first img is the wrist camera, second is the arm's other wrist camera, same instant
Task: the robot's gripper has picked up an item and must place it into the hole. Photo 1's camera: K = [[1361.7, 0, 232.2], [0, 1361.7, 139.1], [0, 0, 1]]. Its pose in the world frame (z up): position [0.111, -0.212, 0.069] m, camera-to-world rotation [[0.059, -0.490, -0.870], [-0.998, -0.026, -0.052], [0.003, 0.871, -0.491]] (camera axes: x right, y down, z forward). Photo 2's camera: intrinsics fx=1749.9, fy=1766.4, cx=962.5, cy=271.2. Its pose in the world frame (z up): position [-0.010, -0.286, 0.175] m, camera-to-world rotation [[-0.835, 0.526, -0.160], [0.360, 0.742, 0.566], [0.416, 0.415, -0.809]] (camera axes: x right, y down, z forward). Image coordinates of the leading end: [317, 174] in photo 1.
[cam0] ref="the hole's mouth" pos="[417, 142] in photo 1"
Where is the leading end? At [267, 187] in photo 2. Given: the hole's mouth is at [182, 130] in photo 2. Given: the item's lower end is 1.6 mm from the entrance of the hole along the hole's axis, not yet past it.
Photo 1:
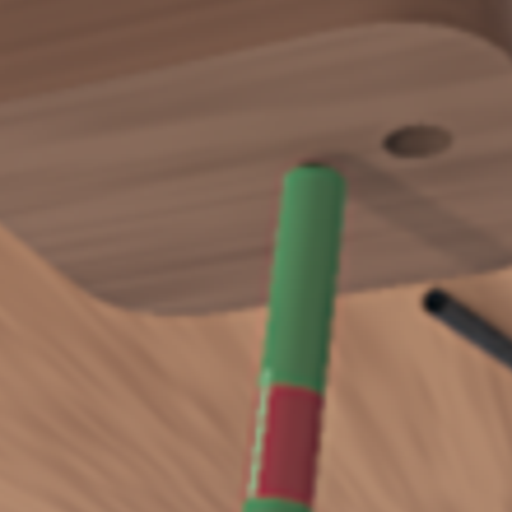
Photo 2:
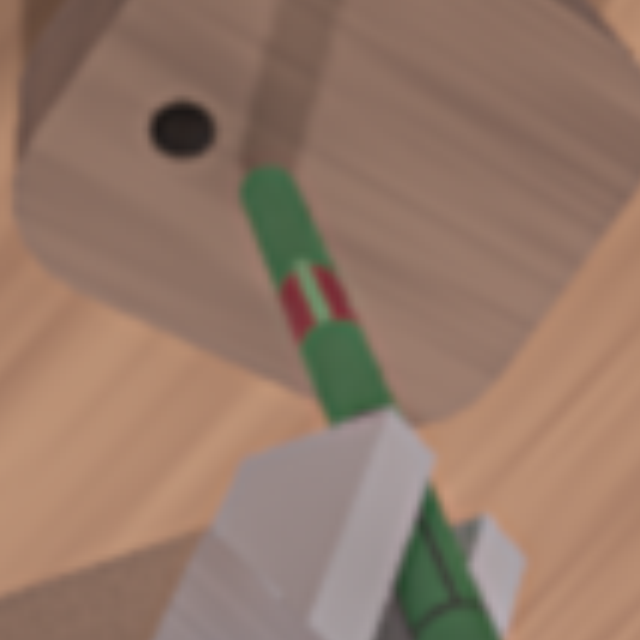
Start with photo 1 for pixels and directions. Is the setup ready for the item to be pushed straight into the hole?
Not yet. Swing the item's tail end 8 degrees to the right, pivoting on its leading end. Move the item 8.2 mm to the right and 1.7 mm nearer to the camera. Then slide it straight in.
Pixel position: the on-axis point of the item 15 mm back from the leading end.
[296, 349]
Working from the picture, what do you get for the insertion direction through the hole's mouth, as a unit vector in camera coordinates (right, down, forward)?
[0.00, -0.87, 0.49]
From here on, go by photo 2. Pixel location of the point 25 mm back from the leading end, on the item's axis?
[328, 332]
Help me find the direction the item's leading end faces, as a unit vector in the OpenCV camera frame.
[-0.48, -0.50, 0.72]
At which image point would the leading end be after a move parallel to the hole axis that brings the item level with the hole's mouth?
[265, 181]
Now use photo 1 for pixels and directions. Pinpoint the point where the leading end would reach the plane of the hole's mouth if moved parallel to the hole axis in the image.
[316, 157]
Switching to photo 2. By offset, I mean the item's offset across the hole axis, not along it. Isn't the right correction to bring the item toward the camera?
Yes
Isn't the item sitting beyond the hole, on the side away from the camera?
Yes
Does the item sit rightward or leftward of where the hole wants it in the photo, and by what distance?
Rightward, 5.9 mm
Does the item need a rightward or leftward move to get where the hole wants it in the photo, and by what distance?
Leftward, 5.9 mm
